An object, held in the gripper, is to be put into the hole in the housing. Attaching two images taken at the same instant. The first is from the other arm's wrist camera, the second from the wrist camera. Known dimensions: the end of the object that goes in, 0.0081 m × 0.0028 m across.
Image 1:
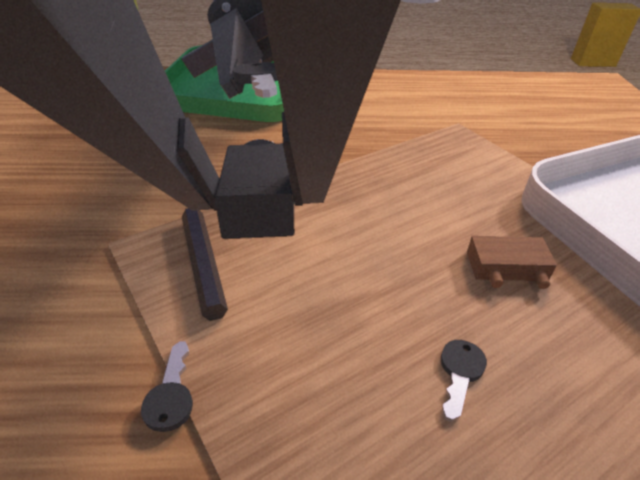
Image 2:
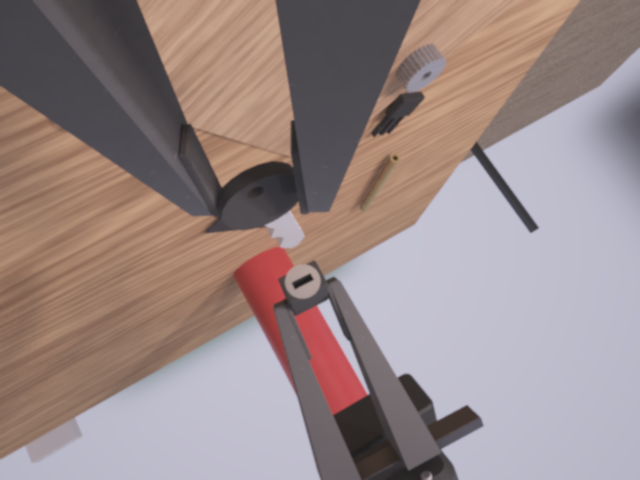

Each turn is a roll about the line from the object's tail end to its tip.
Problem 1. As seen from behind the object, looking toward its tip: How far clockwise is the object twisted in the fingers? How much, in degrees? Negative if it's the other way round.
-26
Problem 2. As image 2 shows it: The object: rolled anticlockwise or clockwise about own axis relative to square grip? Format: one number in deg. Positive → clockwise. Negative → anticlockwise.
-26
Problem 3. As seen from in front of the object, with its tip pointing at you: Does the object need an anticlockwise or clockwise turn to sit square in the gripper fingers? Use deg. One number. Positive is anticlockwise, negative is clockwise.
26
